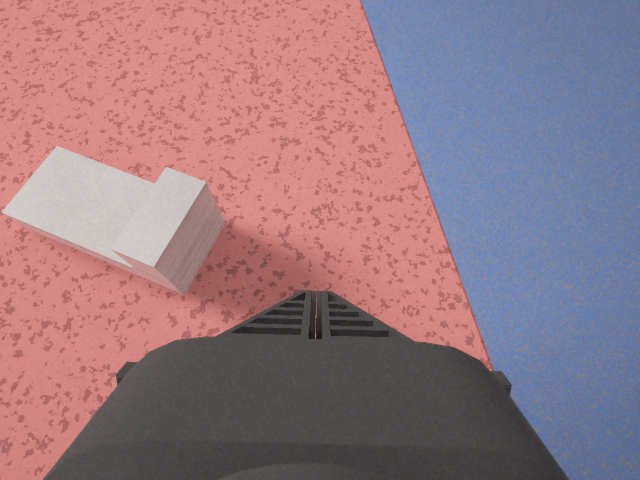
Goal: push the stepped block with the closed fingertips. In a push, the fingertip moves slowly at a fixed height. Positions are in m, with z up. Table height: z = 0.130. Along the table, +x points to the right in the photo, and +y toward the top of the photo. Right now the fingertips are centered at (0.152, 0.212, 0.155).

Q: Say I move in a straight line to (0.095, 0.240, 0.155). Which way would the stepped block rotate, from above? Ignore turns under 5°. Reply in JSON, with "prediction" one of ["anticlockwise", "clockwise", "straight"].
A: {"prediction": "straight"}

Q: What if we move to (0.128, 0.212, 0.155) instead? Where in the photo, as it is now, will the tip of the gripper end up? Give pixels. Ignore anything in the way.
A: (253, 296)
